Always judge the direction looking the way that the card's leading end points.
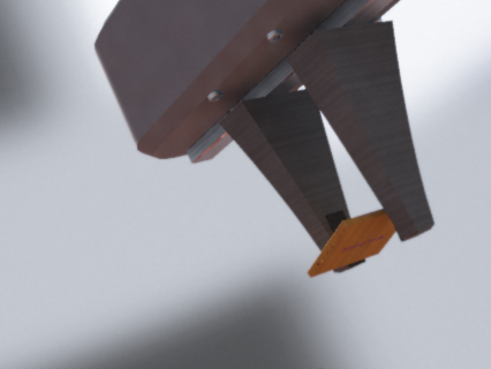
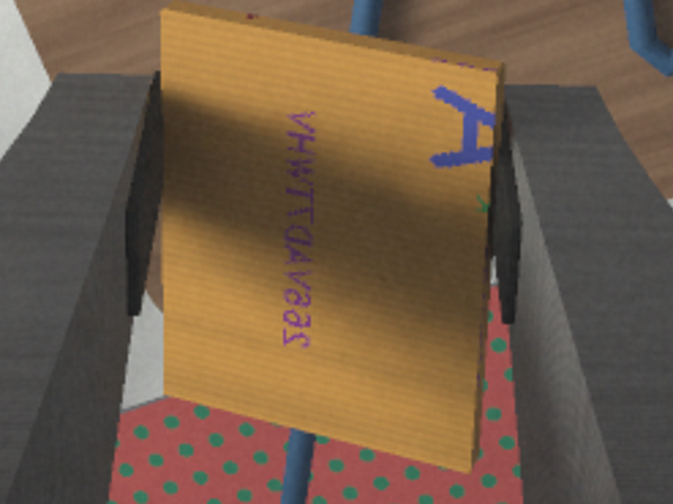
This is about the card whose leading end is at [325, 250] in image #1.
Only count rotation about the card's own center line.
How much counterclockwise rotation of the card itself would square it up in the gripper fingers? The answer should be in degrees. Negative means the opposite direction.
20
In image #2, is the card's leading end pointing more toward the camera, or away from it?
away
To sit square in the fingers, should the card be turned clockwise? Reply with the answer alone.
no
